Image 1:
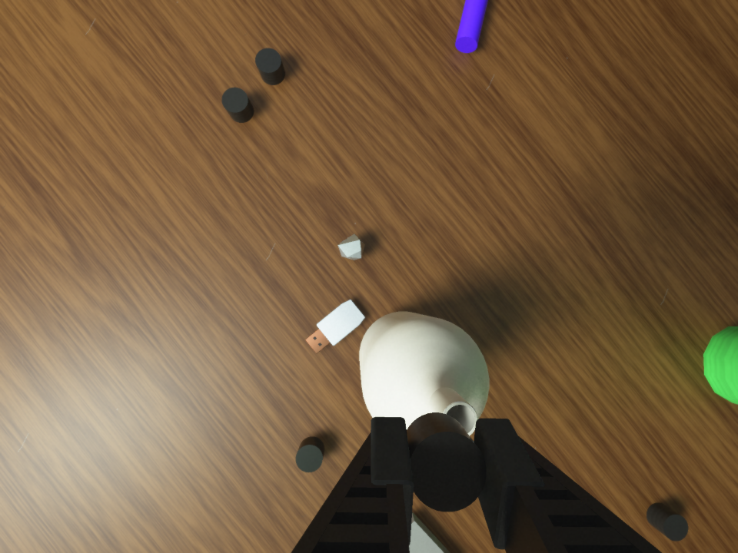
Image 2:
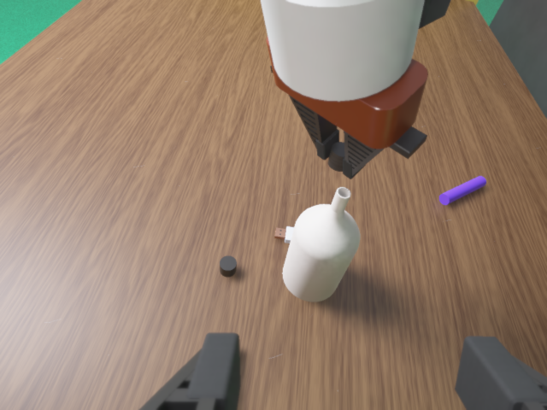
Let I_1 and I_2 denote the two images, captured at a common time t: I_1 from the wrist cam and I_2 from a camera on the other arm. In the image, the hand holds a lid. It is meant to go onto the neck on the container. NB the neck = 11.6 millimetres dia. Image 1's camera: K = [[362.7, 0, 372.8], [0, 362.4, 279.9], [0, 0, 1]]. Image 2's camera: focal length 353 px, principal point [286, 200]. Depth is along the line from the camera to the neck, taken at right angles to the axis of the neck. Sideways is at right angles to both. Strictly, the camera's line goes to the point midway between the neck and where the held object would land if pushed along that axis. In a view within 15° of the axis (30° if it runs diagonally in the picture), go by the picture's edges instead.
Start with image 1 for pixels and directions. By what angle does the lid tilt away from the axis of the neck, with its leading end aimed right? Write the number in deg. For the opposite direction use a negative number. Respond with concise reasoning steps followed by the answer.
Leading end at [435, 445]
10 mm back along its center line: [443, 463]
If it were straight, that would be at [445, 463]
The difference has a component of 1.9 px left
At about 4.33 px/mm, that's 1.9 / 4.33 = 0.4 mm
Its back end leans asin(0.4 / 10) = 2° that way, so its leading end points right
So: 2
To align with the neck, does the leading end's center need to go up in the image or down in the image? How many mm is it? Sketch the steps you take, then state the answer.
Leading end at [435, 445], neck at [459, 420]
Gap along the axis ≈ 20.5 mm
Pushed straight on, it lands at [420, 419]
Its miss has a component of 1.5 px up in the image
Scale that way ≈ 3.25 px/mm
Offset = 1.5 / 3.25 = 0.5 mm
So: down, 0.5 mm
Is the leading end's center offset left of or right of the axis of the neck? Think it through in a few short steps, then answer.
Leading end at [435, 445], neck at [459, 420]
Gap along the axis ≈ 20.5 mm
Pushed straight on, it lands at [420, 419]
Its miss has a component of 39.0 px left
Scale that way ≈ 3.16 px/mm
Offset = 39.0 / 3.16 = 12.3 mm
So: left
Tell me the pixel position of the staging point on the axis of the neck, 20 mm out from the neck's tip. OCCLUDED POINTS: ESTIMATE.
[482, 445]
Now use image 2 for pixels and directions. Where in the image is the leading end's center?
[338, 164]
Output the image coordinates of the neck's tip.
[343, 192]
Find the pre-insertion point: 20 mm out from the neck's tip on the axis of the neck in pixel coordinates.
[351, 174]
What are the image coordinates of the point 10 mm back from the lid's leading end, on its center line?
[341, 153]
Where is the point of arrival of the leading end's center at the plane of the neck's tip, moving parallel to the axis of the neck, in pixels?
[332, 182]
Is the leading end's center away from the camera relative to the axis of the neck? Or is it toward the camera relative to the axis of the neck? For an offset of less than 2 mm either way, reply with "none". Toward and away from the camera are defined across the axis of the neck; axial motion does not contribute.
away
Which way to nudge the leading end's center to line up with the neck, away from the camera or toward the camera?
toward
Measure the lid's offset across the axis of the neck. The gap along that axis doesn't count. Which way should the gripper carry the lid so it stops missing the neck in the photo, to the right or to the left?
It should carry it to the right.
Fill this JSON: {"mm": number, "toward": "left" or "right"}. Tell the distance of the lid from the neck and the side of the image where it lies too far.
{"mm": 11.0, "toward": "left"}
